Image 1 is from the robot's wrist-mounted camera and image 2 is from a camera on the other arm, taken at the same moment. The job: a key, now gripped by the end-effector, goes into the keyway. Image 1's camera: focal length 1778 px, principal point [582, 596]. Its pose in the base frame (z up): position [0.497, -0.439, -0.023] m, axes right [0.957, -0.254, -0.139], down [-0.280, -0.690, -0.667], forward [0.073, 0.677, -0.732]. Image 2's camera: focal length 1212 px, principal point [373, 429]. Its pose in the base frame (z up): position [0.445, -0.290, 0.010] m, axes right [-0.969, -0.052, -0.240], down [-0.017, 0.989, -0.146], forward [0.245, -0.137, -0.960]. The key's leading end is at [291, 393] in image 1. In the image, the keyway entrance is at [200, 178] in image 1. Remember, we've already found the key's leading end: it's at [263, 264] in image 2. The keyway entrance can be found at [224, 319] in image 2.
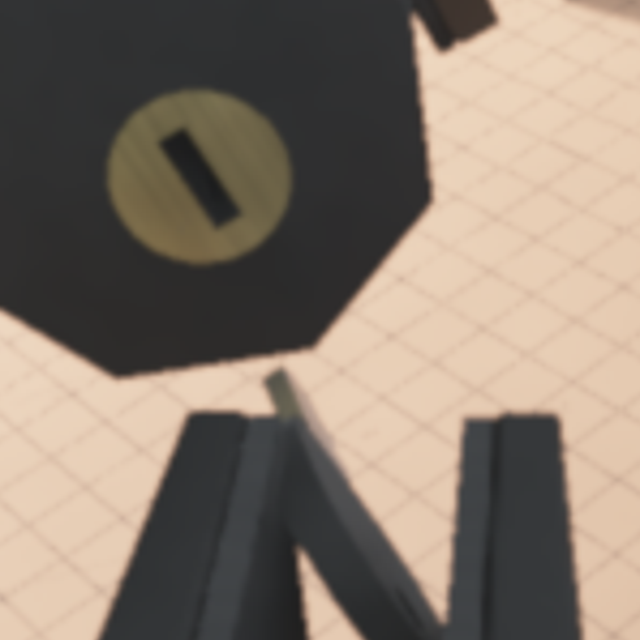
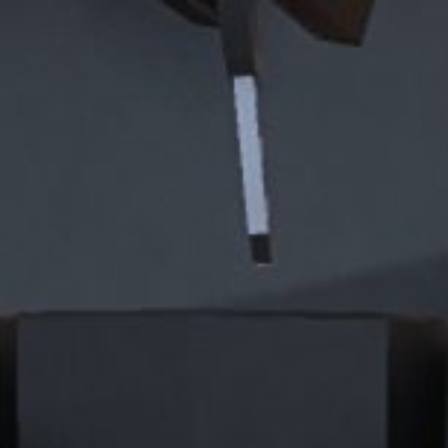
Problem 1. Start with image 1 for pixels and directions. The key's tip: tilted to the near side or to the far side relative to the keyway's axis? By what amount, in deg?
2° to the far side
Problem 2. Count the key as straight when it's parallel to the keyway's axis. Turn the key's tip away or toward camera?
toward
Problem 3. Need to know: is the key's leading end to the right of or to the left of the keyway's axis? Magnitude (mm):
4.2 mm right
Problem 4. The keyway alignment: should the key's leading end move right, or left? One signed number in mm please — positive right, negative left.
-4.2
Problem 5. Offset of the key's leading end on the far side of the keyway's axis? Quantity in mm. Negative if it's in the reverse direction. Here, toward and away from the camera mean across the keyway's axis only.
16.2
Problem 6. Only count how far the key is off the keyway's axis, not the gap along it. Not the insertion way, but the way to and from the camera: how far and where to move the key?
16.2 mm closer to the camera
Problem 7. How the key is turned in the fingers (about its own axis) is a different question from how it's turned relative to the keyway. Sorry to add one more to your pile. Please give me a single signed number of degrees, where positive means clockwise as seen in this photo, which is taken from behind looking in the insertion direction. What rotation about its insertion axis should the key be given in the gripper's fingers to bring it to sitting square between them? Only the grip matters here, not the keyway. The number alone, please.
28
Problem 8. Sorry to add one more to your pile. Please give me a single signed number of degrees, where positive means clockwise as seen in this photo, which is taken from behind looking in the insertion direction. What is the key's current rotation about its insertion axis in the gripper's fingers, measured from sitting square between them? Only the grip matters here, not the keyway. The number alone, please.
-28
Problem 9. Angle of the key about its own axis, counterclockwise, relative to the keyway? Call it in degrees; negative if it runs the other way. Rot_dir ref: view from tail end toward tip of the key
1
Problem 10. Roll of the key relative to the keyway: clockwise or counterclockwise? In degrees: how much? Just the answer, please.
1° counterclockwise
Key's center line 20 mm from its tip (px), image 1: [340, 507]
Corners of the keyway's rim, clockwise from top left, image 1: [155, 142], [184, 125], [244, 214], [215, 230]
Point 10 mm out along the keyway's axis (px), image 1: [207, 226]
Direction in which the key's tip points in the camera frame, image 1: [-0.31, -0.50, 0.81]
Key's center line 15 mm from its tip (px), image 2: [249, 127]
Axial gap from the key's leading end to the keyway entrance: 6.6 mm
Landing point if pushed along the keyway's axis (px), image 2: [263, 324]
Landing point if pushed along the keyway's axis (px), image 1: [284, 357]
